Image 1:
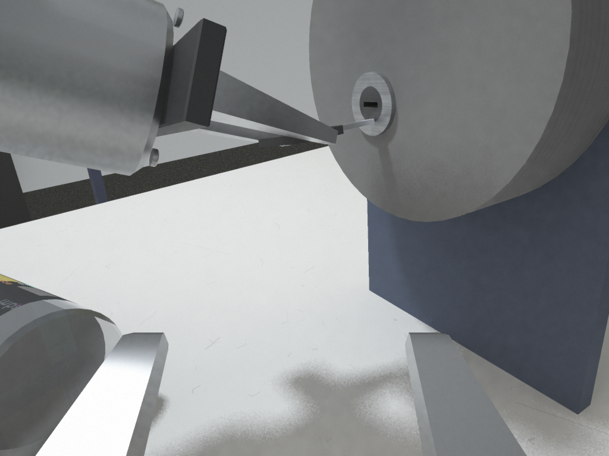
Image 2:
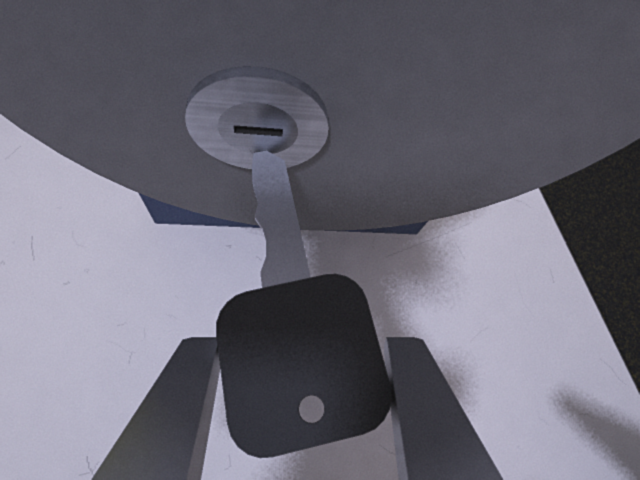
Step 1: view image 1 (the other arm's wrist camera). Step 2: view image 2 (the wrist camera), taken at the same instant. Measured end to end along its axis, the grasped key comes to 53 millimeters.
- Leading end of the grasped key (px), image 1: x=370, y=121
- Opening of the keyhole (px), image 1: x=370, y=104
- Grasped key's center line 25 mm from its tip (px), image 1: x=330, y=129
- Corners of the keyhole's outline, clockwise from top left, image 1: x=363, y=101, x=377, y=102, x=377, y=107, x=363, y=107
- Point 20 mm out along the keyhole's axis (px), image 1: x=331, y=110
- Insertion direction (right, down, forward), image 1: [0.85, -0.24, 0.47]
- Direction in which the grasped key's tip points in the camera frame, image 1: [0.73, -0.29, 0.62]
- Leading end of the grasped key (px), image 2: x=260, y=154
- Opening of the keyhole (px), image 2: x=258, y=130
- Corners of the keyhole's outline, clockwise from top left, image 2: x=233, y=125, x=283, y=128, x=282, y=136, x=234, y=132
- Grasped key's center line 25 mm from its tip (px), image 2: x=283, y=270
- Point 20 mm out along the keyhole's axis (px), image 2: x=253, y=228
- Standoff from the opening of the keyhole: 0.0004 m
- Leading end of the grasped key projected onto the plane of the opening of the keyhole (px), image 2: x=260, y=152
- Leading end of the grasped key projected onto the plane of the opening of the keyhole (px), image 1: x=371, y=121

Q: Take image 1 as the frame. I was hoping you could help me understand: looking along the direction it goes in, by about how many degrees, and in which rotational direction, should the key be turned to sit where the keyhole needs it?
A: 8° clockwise

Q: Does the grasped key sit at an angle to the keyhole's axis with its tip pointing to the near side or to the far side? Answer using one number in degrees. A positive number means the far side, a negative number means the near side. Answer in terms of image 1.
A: 12

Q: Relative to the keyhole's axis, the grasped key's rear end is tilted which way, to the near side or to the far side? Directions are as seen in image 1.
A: Near side

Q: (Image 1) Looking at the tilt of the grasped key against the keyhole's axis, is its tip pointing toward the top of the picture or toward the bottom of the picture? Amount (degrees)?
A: 1° up

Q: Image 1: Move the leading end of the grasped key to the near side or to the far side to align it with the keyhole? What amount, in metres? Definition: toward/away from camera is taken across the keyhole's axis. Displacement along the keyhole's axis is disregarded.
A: 0.0006 m to the near side

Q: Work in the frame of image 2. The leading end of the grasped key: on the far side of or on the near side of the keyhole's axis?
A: Far side

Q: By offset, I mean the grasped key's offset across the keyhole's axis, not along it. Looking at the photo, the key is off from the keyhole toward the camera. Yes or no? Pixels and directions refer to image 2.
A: No

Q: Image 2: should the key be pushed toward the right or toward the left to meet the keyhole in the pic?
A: toward the left

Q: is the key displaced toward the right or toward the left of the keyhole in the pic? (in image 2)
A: toward the right
